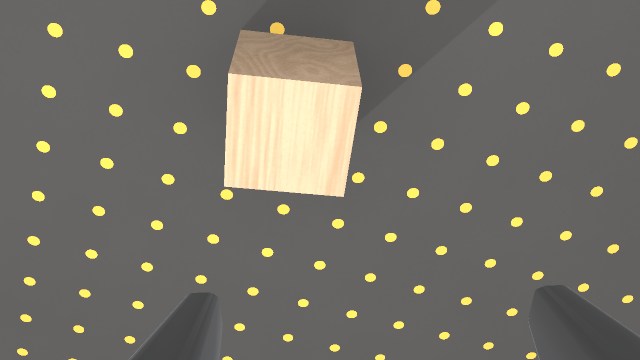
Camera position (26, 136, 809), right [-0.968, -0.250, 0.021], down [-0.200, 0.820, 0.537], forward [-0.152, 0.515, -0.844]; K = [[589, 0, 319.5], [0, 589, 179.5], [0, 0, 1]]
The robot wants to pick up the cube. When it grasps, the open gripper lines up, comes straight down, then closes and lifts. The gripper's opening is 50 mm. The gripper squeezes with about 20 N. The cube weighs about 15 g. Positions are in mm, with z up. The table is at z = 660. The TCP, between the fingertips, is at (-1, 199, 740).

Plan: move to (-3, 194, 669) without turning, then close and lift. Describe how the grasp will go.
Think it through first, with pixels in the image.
Open fingertips: (263, 99) and (457, 95)
Their height above the table: 9 mm
Way in: a finger hits the cube at (243, 121).
Answer: A finger hits the cube on the way in.

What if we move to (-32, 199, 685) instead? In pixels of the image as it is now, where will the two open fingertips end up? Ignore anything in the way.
(371, 170) and (573, 167)

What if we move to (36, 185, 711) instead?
(50, 108) and (328, 104)

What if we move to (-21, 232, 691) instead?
(297, 277) and (485, 273)

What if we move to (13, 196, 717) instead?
(165, 199) and (432, 194)

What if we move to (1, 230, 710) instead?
(207, 311) and (425, 306)
